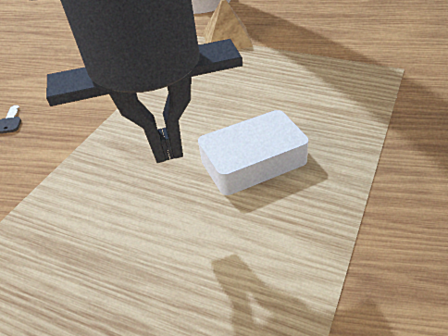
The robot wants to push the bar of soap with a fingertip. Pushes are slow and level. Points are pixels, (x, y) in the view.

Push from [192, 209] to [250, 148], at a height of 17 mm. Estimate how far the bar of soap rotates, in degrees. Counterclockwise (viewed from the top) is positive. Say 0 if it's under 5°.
0
